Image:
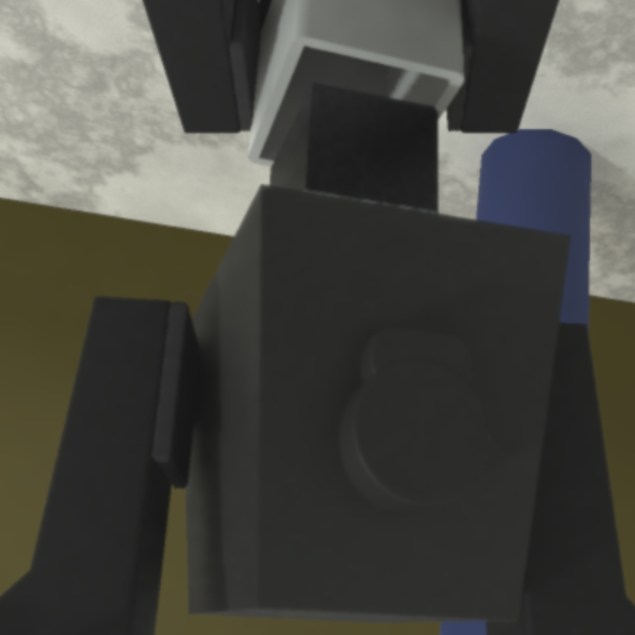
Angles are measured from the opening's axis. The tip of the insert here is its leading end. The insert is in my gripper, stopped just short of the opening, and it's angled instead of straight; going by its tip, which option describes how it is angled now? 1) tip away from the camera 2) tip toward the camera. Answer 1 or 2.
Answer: 2
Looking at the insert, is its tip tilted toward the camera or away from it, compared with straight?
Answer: toward
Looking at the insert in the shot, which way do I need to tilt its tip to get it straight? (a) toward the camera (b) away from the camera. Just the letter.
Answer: b
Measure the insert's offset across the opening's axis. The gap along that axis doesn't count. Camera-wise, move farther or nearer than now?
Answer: Farther
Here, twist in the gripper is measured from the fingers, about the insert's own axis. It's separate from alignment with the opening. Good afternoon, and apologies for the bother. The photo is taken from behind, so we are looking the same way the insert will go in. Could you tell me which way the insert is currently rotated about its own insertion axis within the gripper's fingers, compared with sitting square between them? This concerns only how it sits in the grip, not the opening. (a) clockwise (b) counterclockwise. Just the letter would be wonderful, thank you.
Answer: a
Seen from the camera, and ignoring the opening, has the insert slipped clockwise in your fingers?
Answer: Yes
